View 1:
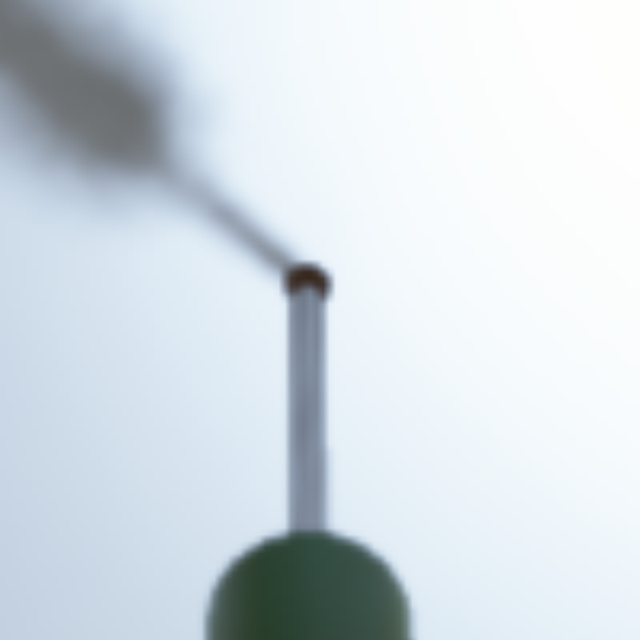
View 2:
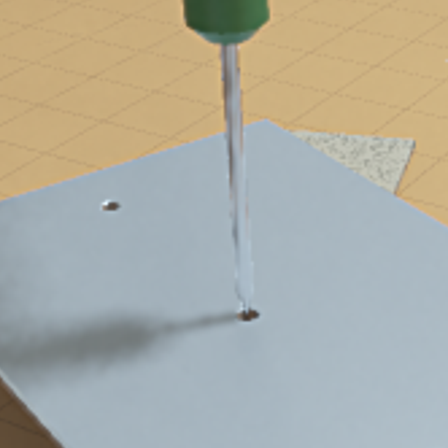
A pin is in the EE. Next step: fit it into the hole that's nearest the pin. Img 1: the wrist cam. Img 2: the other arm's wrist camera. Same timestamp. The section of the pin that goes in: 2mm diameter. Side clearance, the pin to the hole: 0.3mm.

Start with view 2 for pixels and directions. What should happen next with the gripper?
It's lined up and straight, so guide it straight in.

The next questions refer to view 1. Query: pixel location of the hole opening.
(308, 286)

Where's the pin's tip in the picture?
(307, 285)

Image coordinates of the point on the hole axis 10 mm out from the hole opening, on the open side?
(308, 360)

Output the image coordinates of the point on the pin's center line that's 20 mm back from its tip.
(308, 444)

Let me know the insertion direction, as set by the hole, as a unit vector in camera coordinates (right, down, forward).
[0.00, -0.23, 0.97]

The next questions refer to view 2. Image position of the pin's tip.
(246, 313)

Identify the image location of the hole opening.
(247, 314)

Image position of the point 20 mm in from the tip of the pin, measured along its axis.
(236, 164)

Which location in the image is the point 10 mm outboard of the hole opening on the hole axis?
(242, 241)

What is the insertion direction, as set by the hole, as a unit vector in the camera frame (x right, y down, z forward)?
[0.02, 0.89, 0.46]

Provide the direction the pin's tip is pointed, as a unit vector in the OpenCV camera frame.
[0.02, 0.89, 0.45]

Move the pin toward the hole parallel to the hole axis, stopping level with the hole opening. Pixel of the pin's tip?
(246, 314)

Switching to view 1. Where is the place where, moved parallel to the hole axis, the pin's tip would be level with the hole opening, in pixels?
(307, 284)
